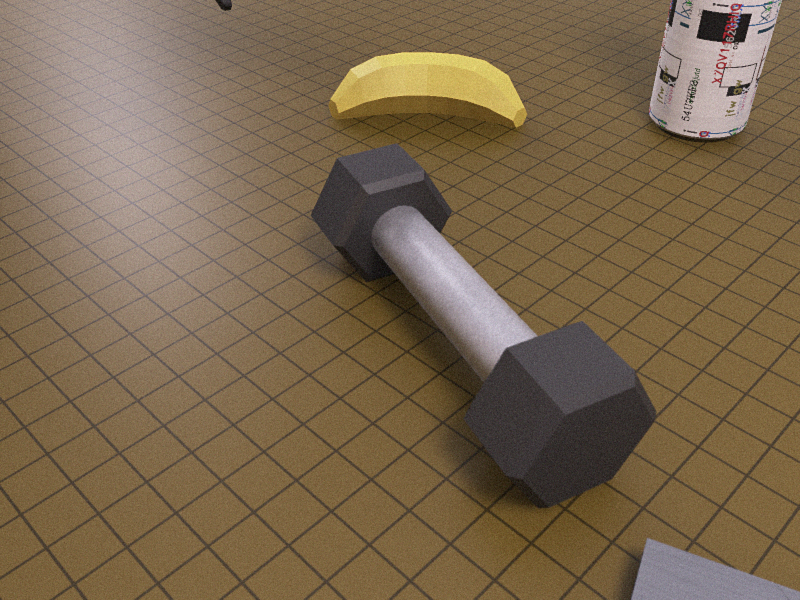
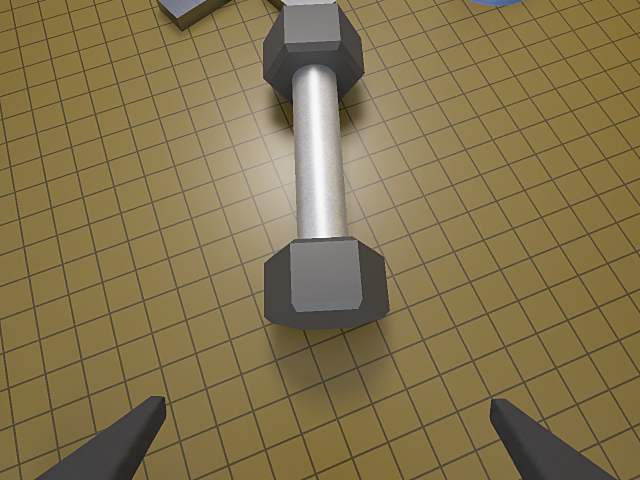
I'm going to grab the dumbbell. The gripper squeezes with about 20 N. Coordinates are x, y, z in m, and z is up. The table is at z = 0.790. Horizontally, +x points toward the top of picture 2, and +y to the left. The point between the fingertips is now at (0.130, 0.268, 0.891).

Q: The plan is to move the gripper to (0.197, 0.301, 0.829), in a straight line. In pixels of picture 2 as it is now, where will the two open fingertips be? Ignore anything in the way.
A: (156, 244) and (343, 244)

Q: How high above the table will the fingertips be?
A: 0.039 m

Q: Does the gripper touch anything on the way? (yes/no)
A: yes

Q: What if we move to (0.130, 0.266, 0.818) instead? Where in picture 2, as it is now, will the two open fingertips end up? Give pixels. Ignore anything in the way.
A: (231, 408) and (434, 410)

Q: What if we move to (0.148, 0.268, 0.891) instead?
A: (173, 336) and (481, 338)

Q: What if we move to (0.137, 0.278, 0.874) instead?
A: (155, 384) and (434, 386)

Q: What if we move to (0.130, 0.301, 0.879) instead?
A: (63, 406) and (355, 409)

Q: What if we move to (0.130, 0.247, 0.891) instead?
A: (248, 408) and (575, 411)

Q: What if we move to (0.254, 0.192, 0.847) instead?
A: (406, 107) and (593, 107)
